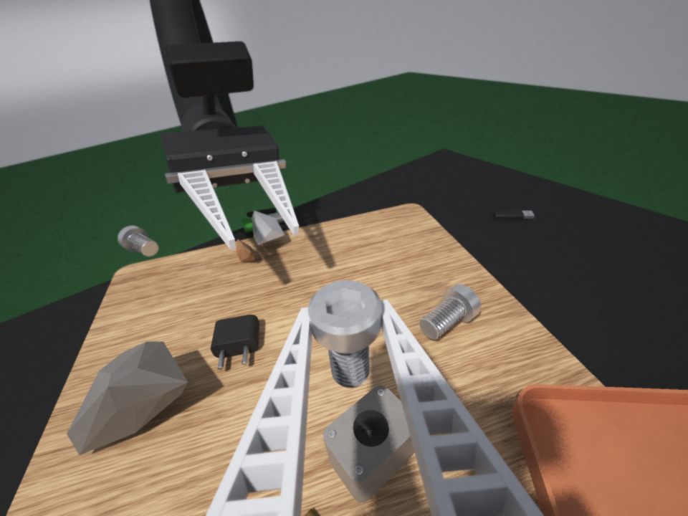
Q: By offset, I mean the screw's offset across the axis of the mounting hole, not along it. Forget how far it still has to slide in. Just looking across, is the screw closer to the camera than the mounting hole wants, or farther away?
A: farther away
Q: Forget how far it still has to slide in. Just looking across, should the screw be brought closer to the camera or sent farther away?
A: closer
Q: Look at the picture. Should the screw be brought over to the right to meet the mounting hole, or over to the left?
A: right
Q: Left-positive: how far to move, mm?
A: -8.0 mm
